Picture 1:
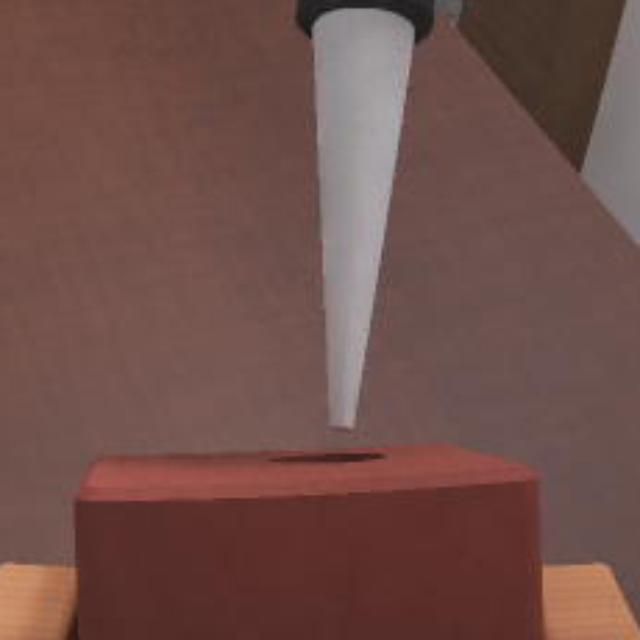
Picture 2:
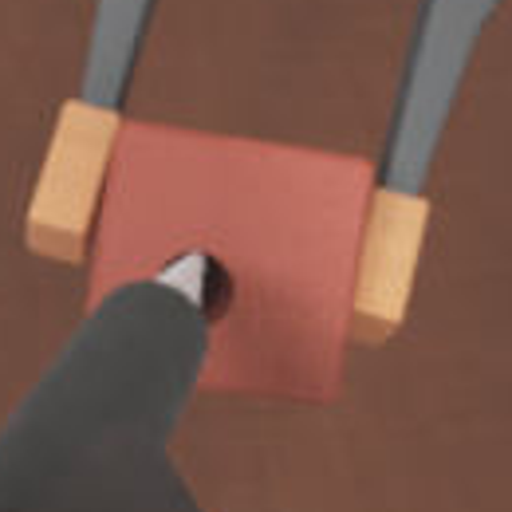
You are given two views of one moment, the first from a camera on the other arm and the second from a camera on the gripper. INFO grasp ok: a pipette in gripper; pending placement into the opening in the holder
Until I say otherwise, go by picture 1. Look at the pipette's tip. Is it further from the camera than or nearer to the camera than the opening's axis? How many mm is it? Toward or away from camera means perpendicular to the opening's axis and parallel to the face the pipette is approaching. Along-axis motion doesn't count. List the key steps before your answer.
Tip at [341, 428], opening at [328, 458]
Gap along the axis ≈ 3.1 mm
Pushed straight in, it lands at [342, 461]
Its miss has a component of 3.6 px nearer to the camera
Scale that way ≈ 0.87 px/mm
Offset = 3.6 / 0.87 = 4.1 mm
So: nearer, 4.1 mm
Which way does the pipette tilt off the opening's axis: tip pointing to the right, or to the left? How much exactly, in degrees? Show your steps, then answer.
Tip at [341, 428]
30 mm back along its center line: [358, 127]
If it were straight, that would be at [328, 107]
The difference has a component of 30.3 px to the right
At about 10.39 px/mm, that's 30.3 / 10.39 = 2.9 mm
Its back end leans asin(2.9 / 30) = 6° that way, so its tip points to the left
So: left, 6°
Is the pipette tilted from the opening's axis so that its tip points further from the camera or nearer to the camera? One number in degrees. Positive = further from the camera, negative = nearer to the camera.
-13
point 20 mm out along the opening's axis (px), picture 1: [320, 250]
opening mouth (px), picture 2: [195, 290]
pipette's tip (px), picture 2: [195, 260]
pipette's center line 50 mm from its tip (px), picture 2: [136, 359]
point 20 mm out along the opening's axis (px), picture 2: [199, 298]
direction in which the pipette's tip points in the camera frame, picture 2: [0.02, -0.20, 0.98]
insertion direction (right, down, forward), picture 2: [-0.14, -0.01, 0.99]
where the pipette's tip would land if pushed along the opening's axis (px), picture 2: [195, 259]
